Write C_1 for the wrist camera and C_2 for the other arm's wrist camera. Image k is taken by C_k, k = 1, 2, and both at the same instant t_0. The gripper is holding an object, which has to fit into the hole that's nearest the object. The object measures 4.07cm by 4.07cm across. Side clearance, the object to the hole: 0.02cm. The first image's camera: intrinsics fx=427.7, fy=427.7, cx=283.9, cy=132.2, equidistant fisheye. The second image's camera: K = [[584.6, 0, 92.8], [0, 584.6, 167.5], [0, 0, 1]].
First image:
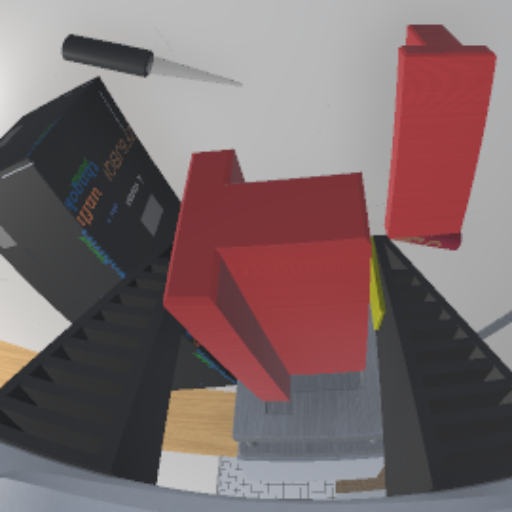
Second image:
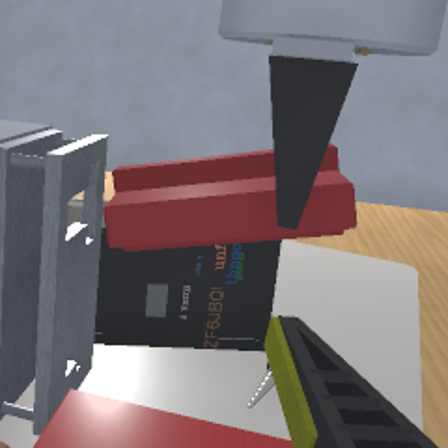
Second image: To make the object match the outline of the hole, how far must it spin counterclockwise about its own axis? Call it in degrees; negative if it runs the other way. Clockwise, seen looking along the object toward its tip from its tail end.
1
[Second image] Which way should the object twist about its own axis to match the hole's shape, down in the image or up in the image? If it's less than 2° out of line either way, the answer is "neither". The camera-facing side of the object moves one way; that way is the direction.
neither
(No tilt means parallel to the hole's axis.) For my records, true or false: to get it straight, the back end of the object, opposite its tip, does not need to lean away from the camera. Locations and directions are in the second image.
True
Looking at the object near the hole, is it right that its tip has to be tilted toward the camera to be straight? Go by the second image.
No
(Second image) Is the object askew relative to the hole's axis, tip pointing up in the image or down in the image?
Down
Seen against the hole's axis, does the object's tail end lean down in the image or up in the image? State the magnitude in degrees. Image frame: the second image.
14° up
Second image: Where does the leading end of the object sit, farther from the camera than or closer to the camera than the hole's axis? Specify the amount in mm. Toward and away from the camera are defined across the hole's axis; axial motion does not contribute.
0.9 mm farther
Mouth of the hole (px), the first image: (314, 370)
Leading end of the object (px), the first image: (313, 353)
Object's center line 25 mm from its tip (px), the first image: (307, 334)
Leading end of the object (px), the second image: (113, 216)
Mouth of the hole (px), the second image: (83, 210)
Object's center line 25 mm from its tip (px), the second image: (166, 211)
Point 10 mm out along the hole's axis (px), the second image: (103, 213)
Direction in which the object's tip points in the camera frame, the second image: [-0.97, 0.11, 0.23]
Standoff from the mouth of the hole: 14.9 mm
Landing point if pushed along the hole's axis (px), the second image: (83, 211)
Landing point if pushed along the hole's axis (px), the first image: (313, 369)
